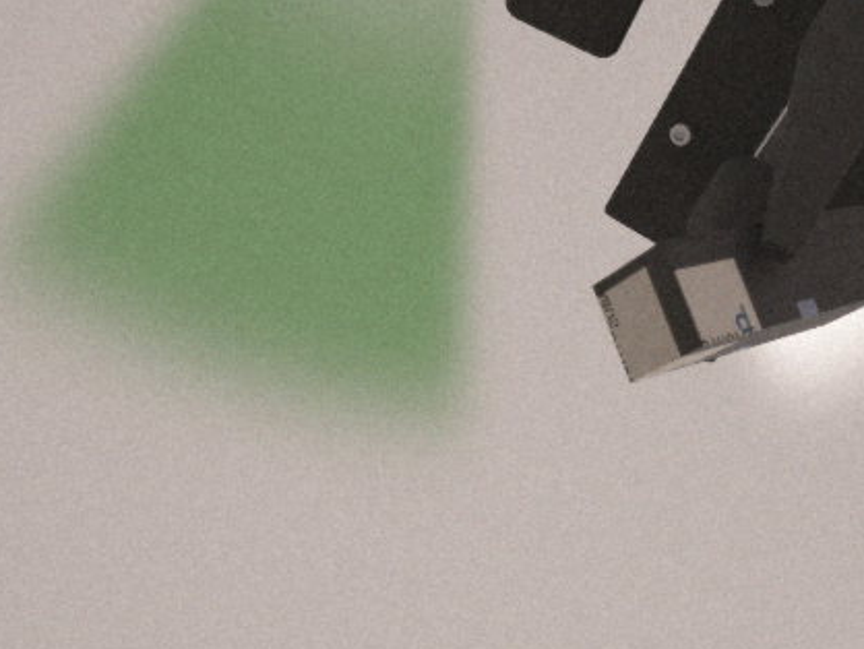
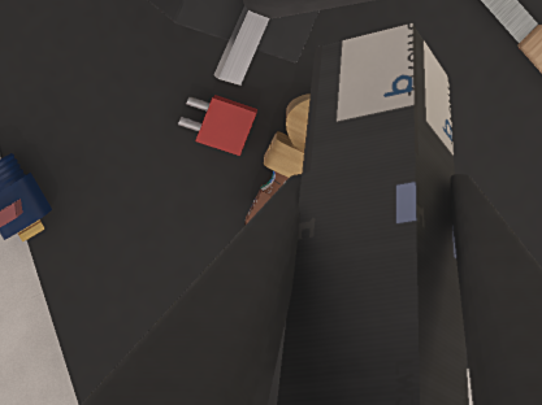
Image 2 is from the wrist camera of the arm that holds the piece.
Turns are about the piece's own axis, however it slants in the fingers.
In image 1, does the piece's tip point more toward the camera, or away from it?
toward

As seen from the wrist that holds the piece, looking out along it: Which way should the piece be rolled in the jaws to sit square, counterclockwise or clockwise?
clockwise

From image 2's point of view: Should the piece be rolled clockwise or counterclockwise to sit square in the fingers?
clockwise
